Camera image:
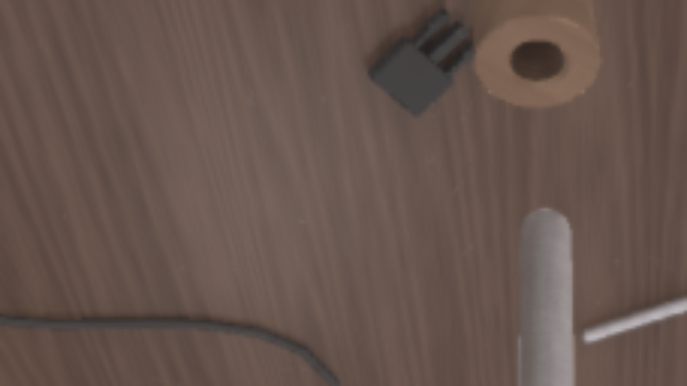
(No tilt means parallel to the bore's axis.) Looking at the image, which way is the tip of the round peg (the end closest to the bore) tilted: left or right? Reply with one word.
right
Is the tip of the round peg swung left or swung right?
It's swung right.
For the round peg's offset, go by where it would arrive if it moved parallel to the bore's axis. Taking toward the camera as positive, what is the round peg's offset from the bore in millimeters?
-3.7 mm
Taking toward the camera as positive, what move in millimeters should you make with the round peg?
3.7 mm
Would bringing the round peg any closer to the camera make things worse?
No
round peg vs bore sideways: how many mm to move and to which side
0.7 mm, right
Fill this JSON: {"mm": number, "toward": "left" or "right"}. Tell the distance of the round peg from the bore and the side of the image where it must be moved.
{"mm": 0.7, "toward": "right"}
